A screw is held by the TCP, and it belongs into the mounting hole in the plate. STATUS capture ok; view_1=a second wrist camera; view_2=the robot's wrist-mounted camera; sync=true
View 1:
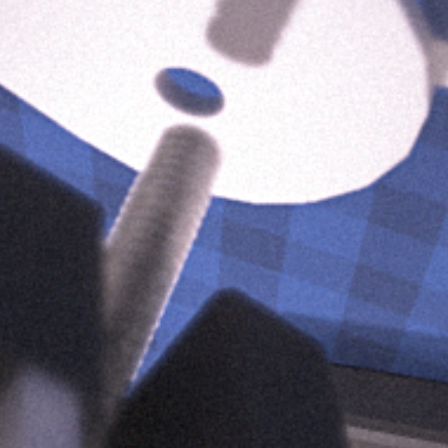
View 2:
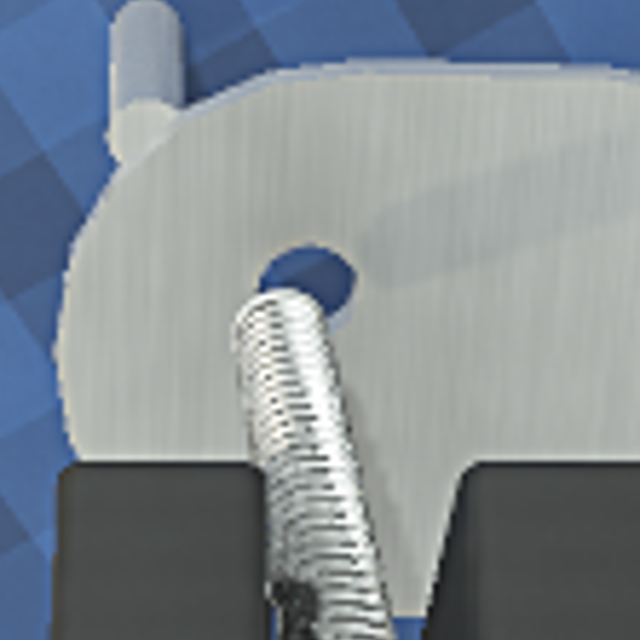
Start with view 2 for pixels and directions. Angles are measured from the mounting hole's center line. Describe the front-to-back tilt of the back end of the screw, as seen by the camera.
Leaning away from the camera
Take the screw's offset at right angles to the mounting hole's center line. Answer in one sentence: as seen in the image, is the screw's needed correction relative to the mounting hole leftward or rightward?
Its needed correction is rightward.
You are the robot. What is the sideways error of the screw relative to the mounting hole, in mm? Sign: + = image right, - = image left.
-2.1 mm
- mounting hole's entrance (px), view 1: (189, 92)
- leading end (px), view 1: (192, 147)
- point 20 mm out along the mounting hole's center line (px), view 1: (99, 286)
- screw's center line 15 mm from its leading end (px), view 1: (132, 280)
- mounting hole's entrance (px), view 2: (308, 293)
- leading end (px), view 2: (279, 327)
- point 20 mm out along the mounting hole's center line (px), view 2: (334, 445)
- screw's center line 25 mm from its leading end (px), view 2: (330, 603)
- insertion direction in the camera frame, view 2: [-0.03, -0.35, 0.94]
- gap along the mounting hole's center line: 4.6 mm
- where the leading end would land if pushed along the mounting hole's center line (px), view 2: (275, 296)
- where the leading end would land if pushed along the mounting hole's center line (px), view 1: (210, 106)
